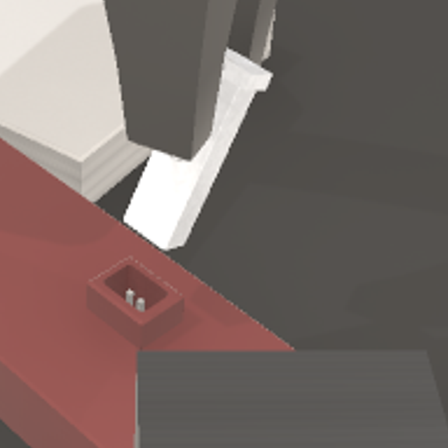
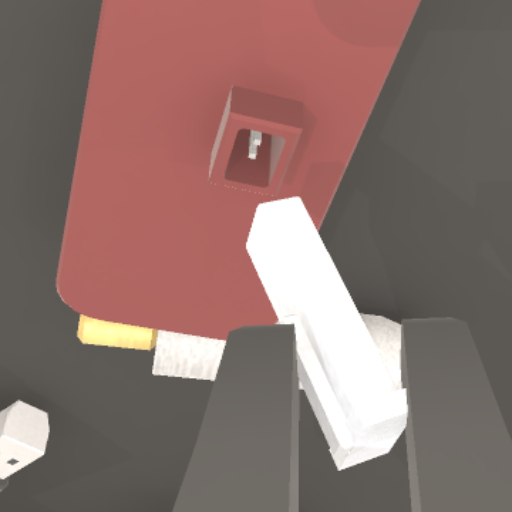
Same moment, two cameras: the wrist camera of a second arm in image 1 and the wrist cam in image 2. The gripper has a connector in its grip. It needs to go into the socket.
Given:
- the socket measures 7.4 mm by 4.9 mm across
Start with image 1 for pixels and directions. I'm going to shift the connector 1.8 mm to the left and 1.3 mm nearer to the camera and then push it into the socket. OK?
No. Tilt the connector's tail end 19° to the left and 17° nearer to the camera, pivoting on its tip. Twist it 5° clockwise, as seen from its tail end. Then make that move, and guide it straight in.
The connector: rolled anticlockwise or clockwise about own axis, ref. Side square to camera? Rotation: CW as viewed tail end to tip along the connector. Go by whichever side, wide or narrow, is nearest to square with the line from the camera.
Clockwise
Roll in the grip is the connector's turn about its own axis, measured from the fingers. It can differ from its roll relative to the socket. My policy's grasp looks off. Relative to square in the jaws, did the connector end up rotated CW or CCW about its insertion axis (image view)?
CW
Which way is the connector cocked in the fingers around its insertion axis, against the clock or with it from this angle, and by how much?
With the clock, 17°
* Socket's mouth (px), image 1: [135, 287]
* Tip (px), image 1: [152, 233]
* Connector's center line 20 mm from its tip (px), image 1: [219, 87]
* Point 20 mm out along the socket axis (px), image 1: [141, 160]
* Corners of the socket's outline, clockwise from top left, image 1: [101, 281], [129, 263], [170, 294], [142, 313]
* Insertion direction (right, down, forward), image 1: [-0.02, 0.68, 0.74]
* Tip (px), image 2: [271, 220]
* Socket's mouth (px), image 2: [254, 158]
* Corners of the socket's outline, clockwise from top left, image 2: [239, 127], [286, 138], [268, 188], [222, 179]
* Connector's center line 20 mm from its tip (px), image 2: [357, 399]
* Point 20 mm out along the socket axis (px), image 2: [243, 313]
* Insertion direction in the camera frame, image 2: [-0.05, -0.69, 0.72]
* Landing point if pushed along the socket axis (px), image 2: [273, 165]
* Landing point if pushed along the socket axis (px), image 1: [150, 281]
